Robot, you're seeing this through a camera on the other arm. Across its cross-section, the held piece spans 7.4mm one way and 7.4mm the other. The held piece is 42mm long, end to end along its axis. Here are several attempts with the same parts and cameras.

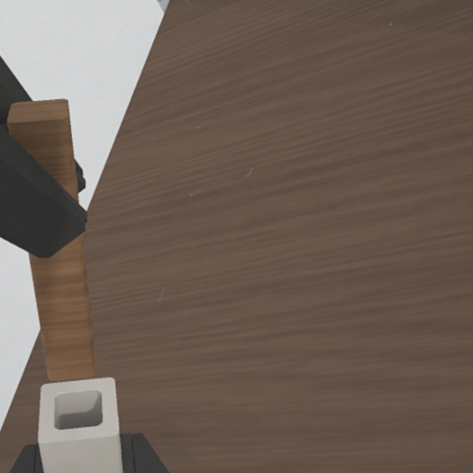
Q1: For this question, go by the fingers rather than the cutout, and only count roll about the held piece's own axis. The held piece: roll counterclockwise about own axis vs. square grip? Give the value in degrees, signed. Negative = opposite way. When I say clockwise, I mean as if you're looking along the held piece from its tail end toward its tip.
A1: 0
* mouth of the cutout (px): (78, 408)
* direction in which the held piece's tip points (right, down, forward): [0.06, 0.88, 0.48]

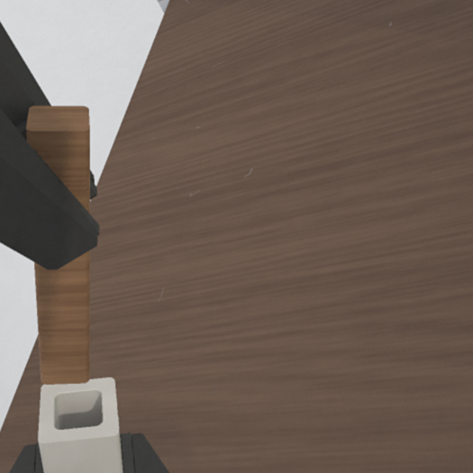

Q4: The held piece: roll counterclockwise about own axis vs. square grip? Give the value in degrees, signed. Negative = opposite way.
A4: 0
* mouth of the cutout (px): (78, 408)
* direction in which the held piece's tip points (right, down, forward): [-0.03, 0.85, 0.52]

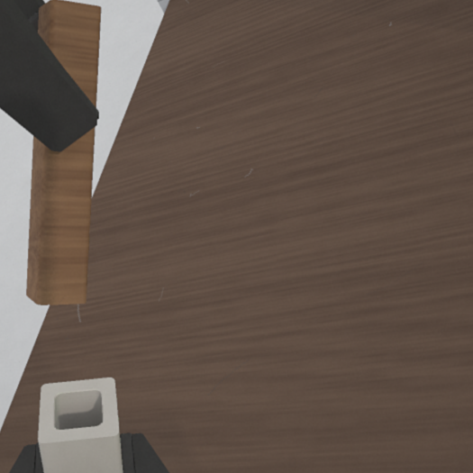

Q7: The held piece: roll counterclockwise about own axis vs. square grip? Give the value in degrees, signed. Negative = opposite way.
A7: 17
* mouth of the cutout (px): (78, 408)
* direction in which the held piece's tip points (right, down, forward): [-0.06, 1.00, 0.06]

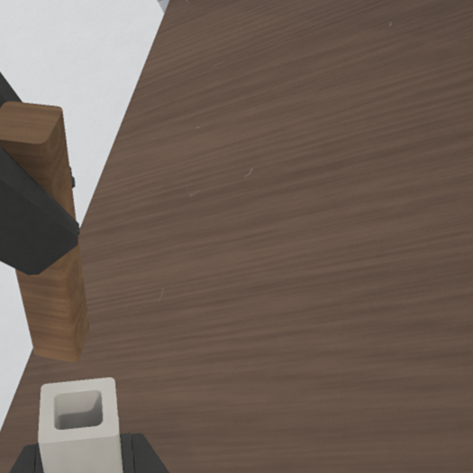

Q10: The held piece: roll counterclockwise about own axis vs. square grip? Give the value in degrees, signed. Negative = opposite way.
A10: -21
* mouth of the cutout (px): (78, 408)
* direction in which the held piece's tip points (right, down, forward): [0.03, 0.74, 0.67]
